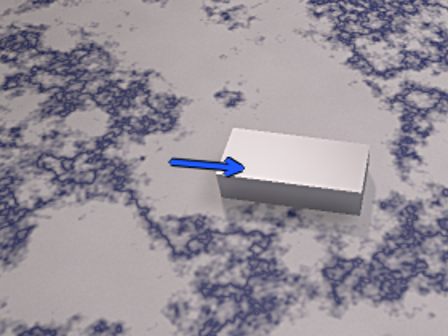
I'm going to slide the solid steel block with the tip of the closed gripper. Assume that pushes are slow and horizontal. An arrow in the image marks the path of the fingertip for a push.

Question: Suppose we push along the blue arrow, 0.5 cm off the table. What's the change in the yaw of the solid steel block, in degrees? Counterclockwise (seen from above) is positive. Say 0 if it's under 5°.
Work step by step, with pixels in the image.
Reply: The push goes from (172, 162) to (240, 168).
In the image, it goes mostly right.
The center of mass is at (295, 171).
The push's line passes through the center of mass.
Pushing right, through the center of mass, slides it with almost no turn.
Answer: 0
